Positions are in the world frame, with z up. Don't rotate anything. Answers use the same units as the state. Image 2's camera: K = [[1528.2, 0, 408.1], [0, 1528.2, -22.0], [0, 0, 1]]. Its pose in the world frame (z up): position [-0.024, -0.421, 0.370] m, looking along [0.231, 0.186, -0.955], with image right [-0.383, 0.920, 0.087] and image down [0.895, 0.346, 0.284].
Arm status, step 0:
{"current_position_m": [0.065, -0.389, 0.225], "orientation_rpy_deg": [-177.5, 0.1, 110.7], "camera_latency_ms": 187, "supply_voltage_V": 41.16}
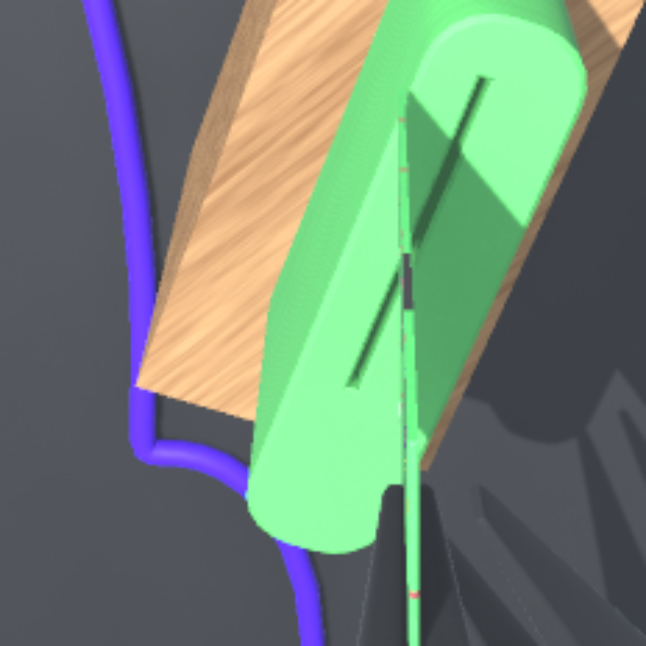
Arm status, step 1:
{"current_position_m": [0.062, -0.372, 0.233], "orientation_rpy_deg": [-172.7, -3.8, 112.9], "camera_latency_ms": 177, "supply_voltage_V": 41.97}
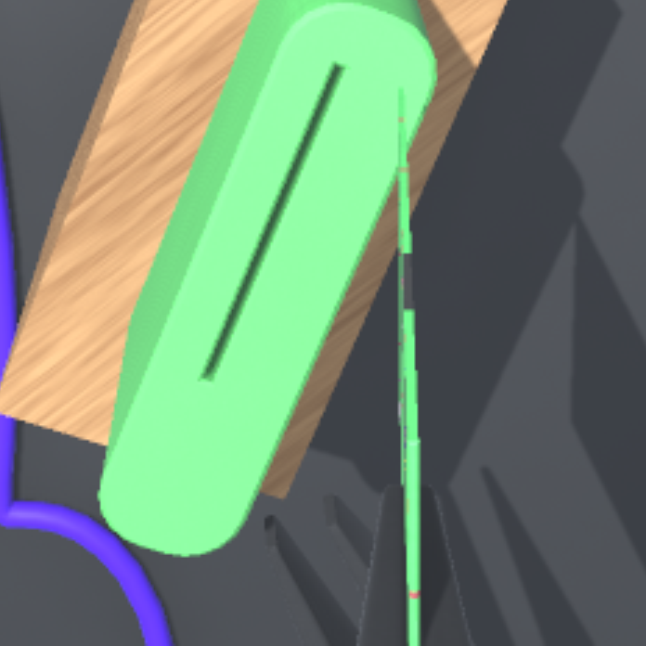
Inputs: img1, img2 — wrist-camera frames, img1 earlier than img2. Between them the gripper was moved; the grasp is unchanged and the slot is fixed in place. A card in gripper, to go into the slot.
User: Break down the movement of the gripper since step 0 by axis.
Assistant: [-0.003, 0.017, 0.008]
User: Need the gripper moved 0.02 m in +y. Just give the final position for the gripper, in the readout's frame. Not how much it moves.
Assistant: [0.062, -0.352, 0.233]
